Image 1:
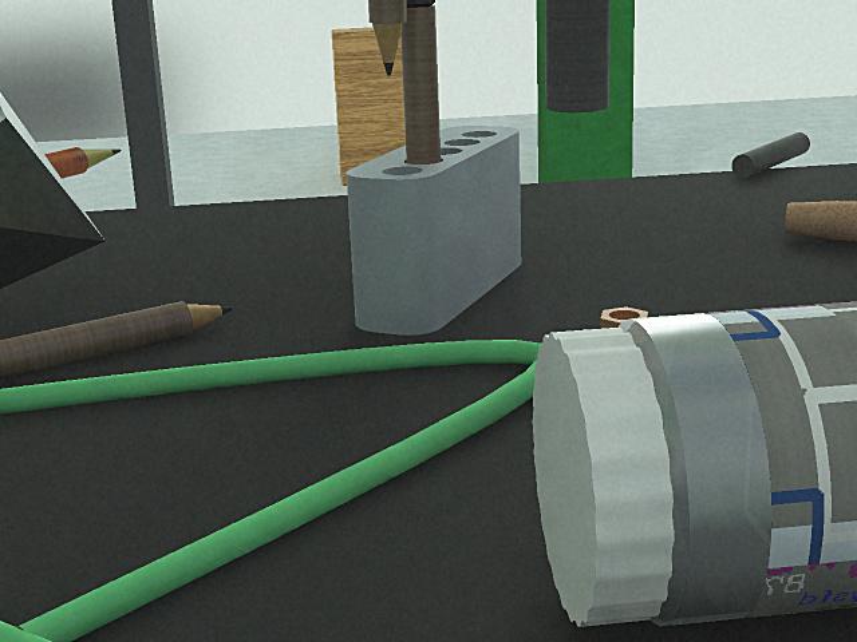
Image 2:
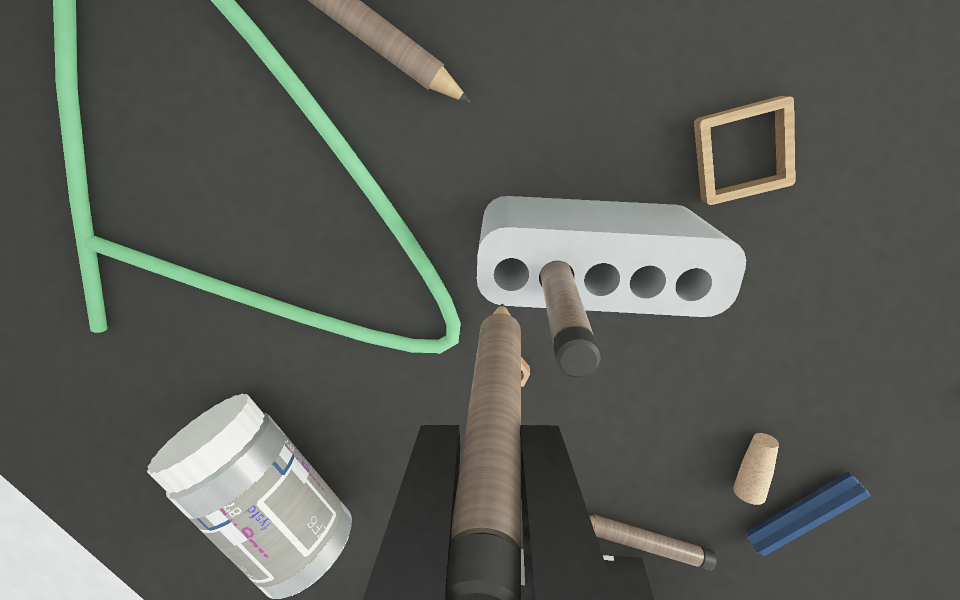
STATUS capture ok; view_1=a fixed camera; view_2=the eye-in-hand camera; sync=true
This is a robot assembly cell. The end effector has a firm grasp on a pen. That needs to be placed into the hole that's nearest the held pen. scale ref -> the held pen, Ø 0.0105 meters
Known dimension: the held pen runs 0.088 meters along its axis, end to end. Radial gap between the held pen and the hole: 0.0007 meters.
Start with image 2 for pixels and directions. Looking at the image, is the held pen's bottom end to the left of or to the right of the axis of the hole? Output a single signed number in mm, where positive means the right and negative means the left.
-2.9
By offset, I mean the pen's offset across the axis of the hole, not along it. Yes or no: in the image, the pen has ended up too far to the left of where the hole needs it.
Yes
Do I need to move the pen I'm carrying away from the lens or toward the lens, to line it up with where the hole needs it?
I need to move it away from the lens.
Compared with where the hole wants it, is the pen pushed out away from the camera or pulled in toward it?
Pulled in
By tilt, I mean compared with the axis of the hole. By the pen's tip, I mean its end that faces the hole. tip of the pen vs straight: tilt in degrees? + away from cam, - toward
-2°
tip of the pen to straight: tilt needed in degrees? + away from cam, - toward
+2°
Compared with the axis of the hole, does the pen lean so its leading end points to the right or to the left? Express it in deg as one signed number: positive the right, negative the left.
2
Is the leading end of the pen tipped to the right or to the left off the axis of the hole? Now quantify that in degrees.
2° right
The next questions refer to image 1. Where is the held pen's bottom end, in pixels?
(389, 75)
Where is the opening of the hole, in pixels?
(402, 170)
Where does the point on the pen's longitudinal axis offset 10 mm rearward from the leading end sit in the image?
(388, 39)
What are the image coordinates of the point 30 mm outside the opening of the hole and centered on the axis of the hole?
(397, 67)
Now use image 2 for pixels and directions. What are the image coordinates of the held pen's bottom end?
(502, 305)
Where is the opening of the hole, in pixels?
(511, 274)
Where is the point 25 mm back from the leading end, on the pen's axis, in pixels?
(498, 352)
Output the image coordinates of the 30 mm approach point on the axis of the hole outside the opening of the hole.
(512, 312)
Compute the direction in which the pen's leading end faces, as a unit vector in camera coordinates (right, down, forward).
[0.07, -0.45, 0.89]
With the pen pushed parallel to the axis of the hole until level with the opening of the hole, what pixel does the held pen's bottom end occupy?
(502, 270)
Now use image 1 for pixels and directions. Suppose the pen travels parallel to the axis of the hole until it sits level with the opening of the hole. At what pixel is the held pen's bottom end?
(393, 172)
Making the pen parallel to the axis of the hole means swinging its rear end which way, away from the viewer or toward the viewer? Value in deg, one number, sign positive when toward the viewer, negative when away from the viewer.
-2
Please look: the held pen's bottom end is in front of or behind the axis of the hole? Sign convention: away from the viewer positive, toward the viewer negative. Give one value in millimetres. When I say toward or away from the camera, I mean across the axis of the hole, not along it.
-2.2
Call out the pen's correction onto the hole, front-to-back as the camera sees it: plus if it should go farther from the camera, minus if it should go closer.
+2.2 mm
